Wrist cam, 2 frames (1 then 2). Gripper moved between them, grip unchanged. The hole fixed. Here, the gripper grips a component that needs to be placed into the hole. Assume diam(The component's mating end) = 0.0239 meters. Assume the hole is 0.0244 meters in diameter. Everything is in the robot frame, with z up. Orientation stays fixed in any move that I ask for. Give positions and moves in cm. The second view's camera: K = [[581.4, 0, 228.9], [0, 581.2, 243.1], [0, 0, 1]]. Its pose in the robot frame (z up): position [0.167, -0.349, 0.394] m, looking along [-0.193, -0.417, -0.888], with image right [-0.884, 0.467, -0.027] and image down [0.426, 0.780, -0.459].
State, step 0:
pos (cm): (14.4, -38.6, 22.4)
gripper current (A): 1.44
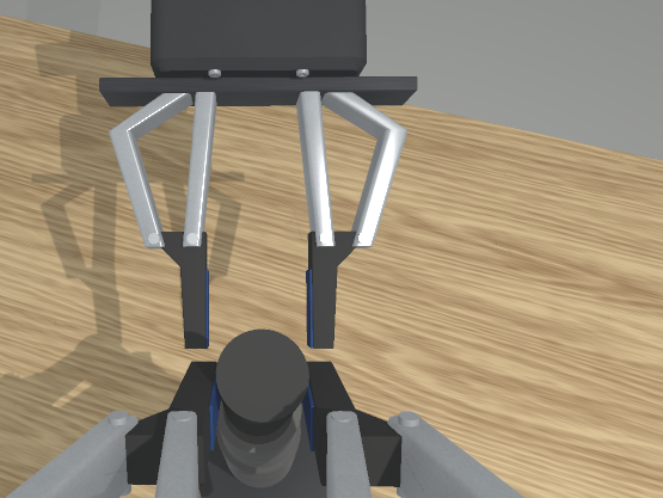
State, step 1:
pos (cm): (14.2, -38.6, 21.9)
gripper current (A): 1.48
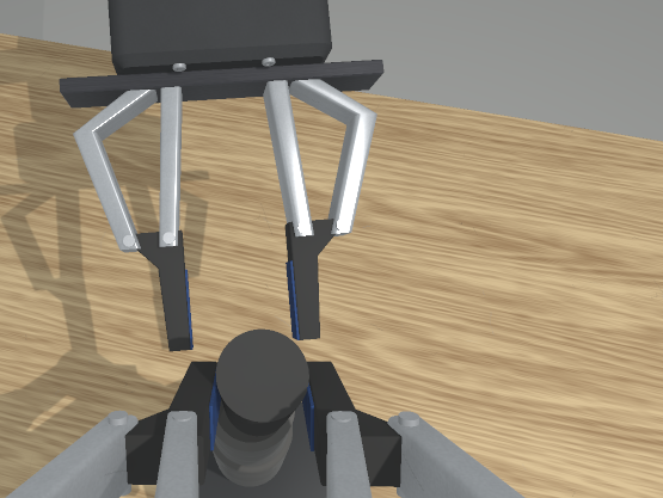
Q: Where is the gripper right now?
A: (14.2, -38.6, 21.9)
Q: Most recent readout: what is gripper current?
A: 1.48 A
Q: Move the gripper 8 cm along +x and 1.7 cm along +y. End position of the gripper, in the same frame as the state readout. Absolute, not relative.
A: (22.2, -36.9, 21.9)
